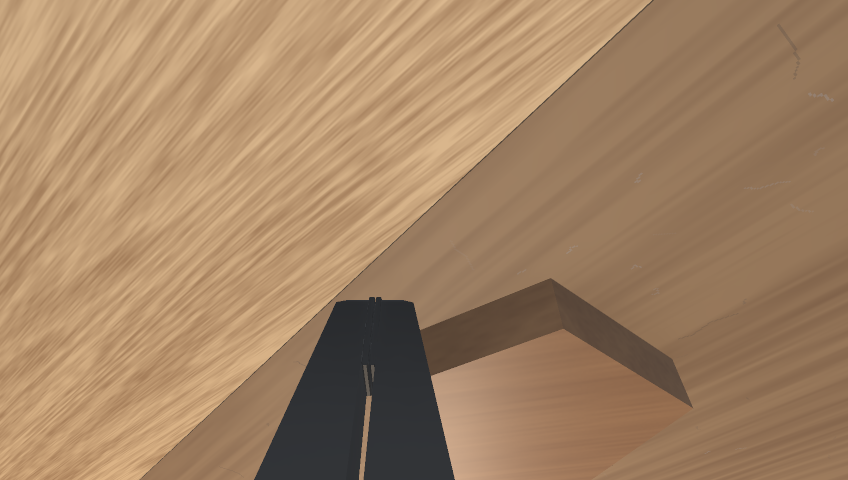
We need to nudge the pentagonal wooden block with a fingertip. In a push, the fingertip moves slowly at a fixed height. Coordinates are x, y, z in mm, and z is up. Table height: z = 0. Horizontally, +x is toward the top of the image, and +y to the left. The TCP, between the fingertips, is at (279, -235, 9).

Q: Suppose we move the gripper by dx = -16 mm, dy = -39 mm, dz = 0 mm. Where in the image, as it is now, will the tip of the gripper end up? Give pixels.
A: (550, 360)

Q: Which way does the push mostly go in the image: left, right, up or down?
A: right

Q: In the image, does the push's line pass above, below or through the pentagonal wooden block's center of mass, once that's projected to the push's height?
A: Above it

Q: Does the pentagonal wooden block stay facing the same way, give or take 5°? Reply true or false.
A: false
